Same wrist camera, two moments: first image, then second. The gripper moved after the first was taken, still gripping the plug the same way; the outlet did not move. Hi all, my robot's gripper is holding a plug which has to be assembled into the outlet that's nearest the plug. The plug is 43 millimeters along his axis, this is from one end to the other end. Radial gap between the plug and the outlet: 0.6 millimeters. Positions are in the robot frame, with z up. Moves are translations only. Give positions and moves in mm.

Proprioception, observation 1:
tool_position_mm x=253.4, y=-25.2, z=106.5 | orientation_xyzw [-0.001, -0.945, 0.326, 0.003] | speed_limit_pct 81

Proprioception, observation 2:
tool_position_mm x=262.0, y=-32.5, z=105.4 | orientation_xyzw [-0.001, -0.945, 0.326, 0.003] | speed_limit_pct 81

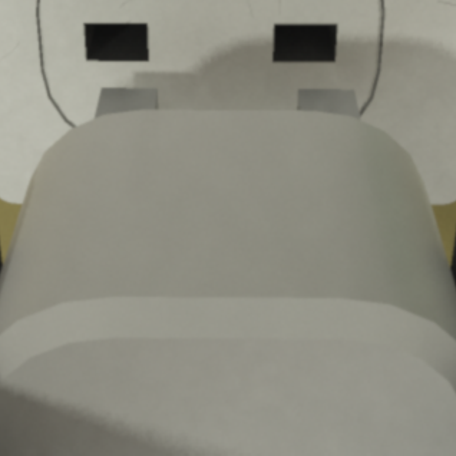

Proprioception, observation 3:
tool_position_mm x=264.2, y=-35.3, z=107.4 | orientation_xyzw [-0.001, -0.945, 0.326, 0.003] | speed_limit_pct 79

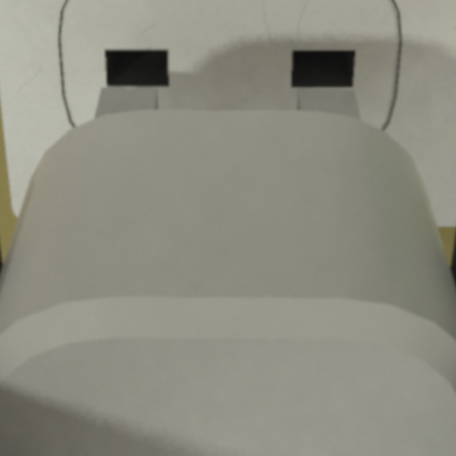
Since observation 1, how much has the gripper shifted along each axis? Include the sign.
x=10.8, y=-10.1, z=0.9

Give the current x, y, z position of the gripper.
x=264.2, y=-35.3, z=107.4
